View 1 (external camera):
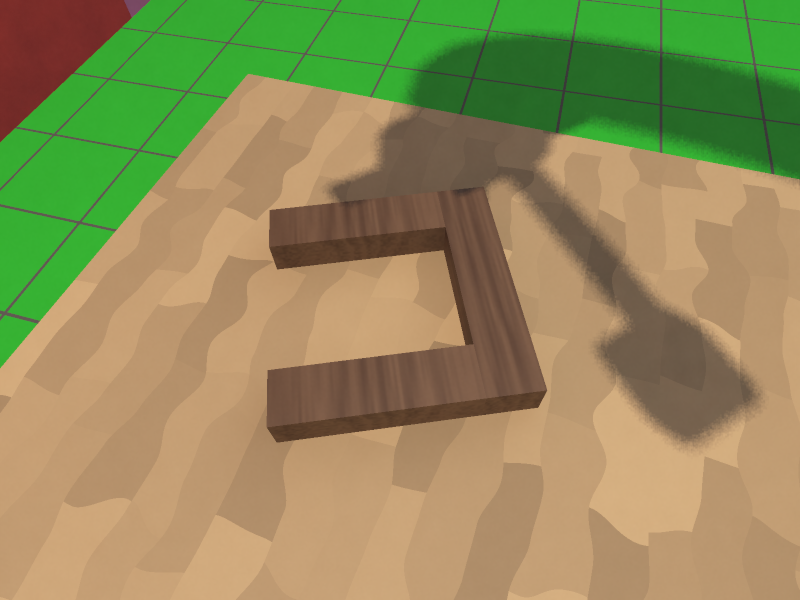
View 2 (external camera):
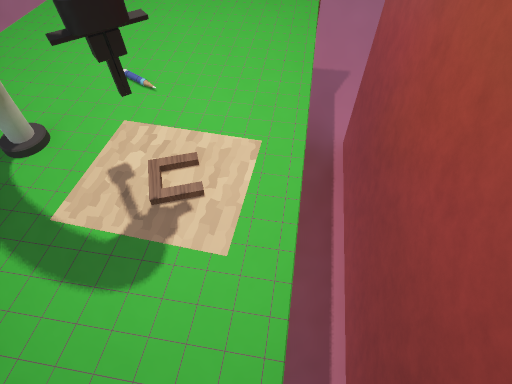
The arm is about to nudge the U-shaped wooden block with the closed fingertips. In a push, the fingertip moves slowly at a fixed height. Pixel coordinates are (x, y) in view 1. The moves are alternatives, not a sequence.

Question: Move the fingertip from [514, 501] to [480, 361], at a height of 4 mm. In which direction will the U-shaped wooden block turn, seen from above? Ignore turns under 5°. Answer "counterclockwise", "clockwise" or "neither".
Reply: counterclockwise

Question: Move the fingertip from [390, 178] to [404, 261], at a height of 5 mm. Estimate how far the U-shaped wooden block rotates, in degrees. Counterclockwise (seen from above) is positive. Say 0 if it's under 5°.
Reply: 0

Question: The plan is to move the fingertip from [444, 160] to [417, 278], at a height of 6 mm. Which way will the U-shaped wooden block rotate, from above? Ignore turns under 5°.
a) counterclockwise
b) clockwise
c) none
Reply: c

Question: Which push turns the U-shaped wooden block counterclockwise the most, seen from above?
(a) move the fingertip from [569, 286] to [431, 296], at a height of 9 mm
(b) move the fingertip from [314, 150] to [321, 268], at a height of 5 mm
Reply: (b)

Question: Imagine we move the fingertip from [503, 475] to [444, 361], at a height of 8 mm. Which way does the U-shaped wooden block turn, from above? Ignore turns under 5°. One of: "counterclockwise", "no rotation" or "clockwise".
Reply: no rotation

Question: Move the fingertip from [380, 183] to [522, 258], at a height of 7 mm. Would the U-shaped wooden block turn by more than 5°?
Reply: Yes
